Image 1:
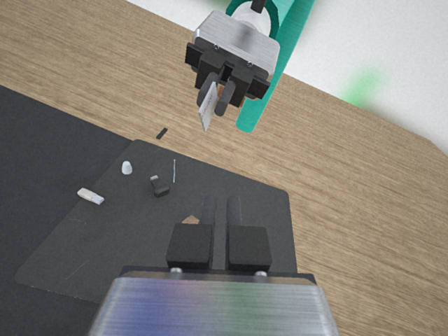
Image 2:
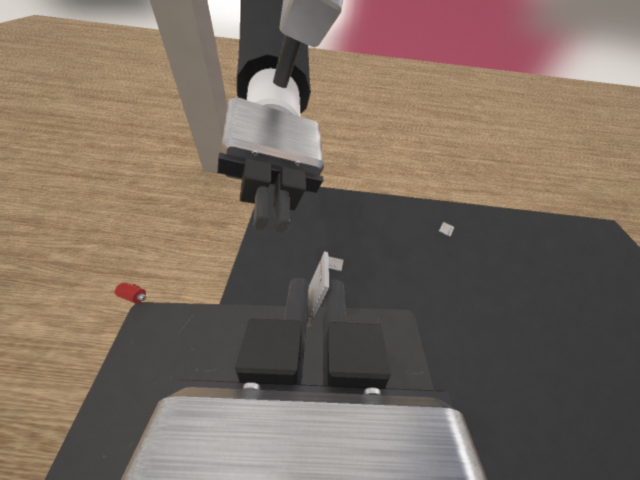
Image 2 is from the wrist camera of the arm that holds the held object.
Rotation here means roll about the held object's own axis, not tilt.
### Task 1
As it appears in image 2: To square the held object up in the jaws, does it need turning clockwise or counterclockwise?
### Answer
counterclockwise
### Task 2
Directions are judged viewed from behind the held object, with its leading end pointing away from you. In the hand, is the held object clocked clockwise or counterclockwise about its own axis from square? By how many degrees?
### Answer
clockwise, 19°
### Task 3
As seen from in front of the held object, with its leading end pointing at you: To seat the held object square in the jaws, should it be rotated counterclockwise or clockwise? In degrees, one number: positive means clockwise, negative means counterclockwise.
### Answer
19
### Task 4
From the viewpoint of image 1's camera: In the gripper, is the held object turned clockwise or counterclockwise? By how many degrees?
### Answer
counterclockwise, 19°
